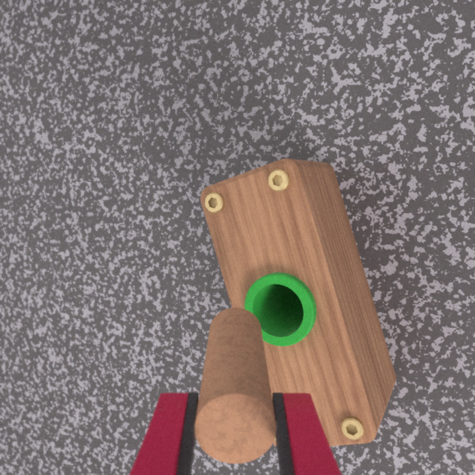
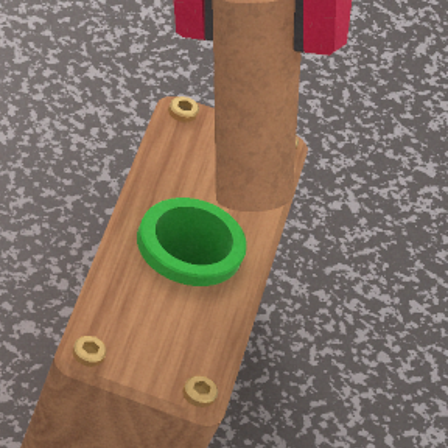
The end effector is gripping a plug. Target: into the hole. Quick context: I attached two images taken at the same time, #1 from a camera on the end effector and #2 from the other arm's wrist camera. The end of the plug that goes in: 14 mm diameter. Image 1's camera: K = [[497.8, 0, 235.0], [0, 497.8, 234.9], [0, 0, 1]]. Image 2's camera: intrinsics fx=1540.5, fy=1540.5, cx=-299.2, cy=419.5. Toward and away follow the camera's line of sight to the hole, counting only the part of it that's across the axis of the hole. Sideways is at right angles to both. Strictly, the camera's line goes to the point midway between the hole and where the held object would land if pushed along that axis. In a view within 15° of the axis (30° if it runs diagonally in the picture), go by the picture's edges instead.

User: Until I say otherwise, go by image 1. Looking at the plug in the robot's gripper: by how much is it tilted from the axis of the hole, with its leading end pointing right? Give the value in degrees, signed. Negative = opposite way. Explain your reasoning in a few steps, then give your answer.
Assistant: Leading end at (235, 331)
30 mm back along its center line: (235, 401)
If it were straight, that would be at (172, 372)
The difference has a component of 56.2 px right
At about 4.48 px/mm, that's 56.2 / 4.48 = 12.5 mm
Its back end leans asin(12.5 / 30) = 25° that way, so its leading end points left
Final answer: -25
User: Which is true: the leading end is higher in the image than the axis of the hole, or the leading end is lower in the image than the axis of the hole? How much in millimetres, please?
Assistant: 2.8 mm lower
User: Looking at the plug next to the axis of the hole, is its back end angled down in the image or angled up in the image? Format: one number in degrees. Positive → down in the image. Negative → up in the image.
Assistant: +9
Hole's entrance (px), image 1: (277, 310)
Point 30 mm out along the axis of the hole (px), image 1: (230, 343)
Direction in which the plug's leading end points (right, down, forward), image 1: [0.00, -0.28, 0.96]
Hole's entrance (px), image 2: (194, 235)
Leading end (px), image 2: (254, 196)
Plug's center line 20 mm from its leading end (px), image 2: (256, 92)
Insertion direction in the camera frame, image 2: [-0.04, 0.57, 0.82]
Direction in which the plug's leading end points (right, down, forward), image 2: [0.17, 0.84, 0.51]
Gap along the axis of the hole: 13.6 mm
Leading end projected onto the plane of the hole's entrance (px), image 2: (230, 245)
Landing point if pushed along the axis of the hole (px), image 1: (256, 317)
